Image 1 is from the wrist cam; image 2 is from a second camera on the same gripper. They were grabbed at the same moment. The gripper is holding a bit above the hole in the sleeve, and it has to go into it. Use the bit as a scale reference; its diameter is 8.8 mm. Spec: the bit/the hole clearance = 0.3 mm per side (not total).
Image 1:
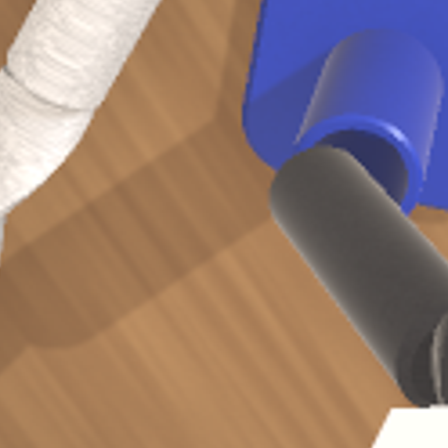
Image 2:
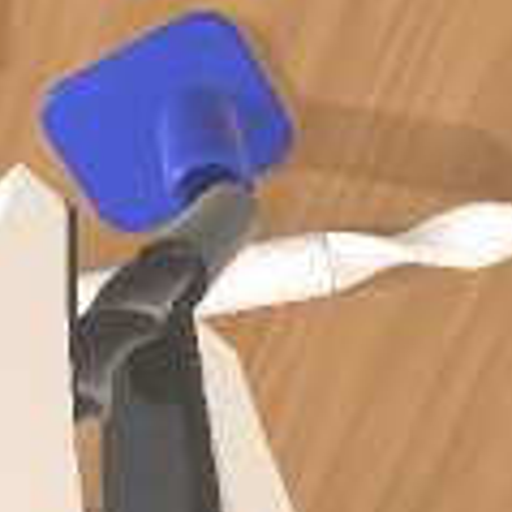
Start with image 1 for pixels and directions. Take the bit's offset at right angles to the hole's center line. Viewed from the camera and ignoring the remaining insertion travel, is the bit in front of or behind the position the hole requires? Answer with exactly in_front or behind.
behind
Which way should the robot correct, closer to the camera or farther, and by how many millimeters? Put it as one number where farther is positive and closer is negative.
-1 mm
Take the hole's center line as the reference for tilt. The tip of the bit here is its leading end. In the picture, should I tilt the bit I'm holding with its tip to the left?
No
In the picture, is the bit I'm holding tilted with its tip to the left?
Yes
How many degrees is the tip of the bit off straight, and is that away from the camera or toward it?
10°, away from the camera
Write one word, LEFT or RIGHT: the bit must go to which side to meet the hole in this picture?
RIGHT
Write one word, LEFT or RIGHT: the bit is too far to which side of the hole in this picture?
LEFT
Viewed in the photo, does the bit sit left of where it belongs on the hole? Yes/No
Yes
